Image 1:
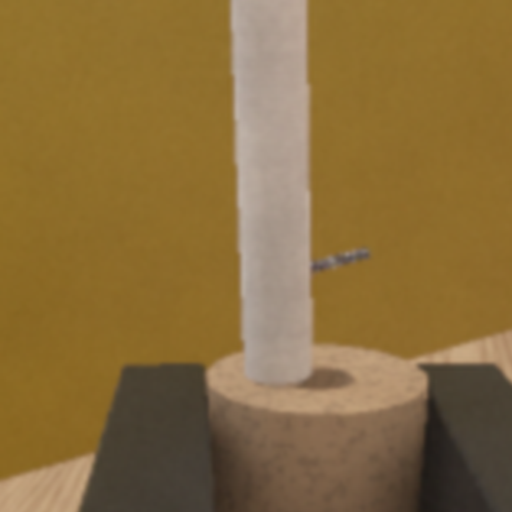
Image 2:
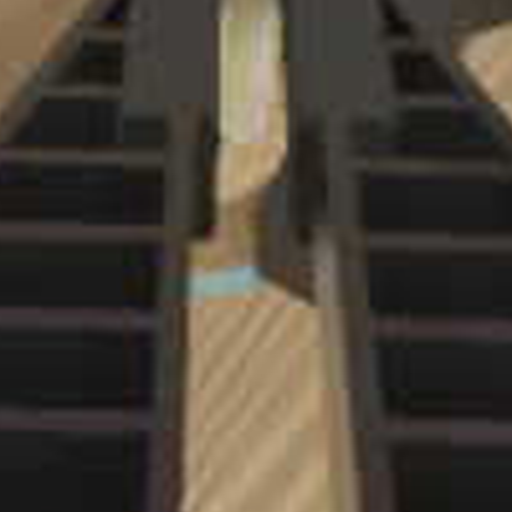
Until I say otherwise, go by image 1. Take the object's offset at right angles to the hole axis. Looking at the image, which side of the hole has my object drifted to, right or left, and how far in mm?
Left, 3 mm
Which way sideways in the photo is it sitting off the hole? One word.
left
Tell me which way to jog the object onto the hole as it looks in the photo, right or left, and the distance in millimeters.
Right, 3 millimeters
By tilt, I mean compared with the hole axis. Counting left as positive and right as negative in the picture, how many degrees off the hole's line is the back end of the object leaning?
3°
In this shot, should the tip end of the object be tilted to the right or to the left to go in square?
It should be tilted to the left.
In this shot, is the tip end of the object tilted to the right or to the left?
It's tilted to the right.
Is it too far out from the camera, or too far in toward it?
Too far in toward the camera, 2 mm.
